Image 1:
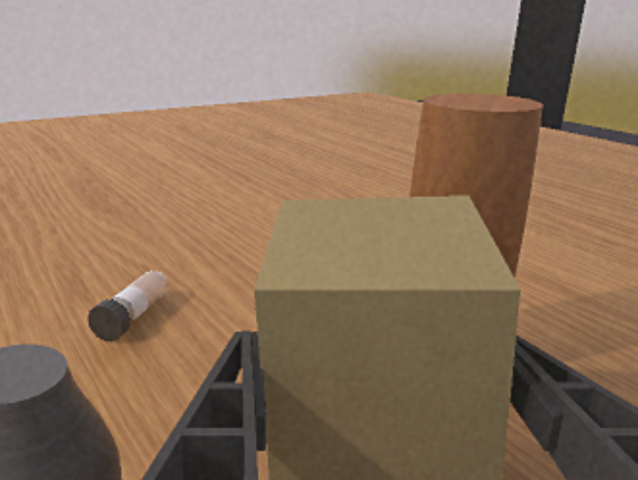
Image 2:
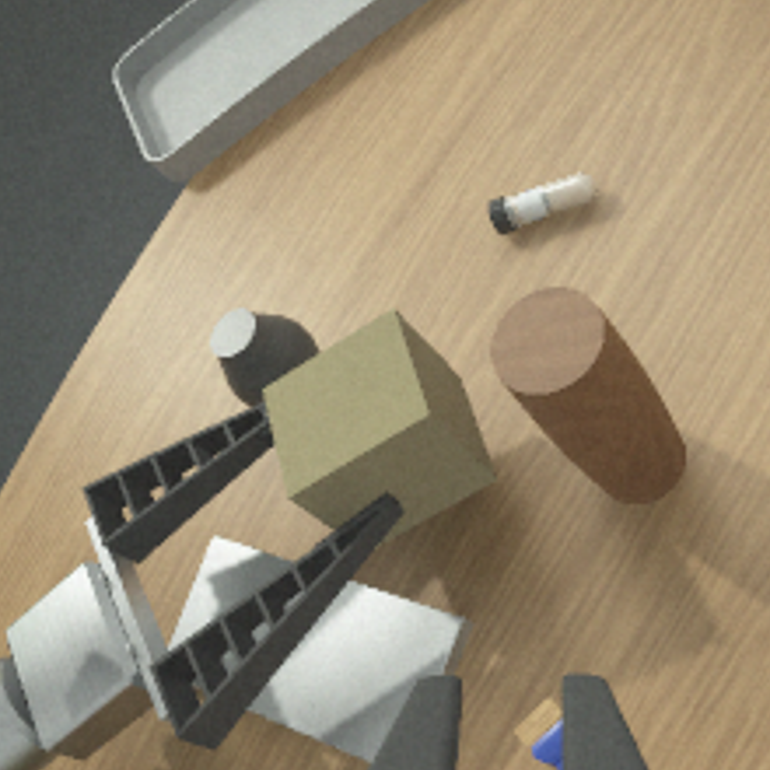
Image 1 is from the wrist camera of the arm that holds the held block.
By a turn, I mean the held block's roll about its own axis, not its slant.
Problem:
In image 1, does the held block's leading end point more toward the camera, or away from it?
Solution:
Away

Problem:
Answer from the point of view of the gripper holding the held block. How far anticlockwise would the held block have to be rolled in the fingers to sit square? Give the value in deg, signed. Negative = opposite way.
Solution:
-5

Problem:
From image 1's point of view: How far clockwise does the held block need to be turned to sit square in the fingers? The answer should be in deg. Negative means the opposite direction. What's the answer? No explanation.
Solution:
5

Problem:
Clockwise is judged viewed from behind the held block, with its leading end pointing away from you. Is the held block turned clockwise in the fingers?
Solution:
No

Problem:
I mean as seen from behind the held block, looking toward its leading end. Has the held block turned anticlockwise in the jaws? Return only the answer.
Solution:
Yes
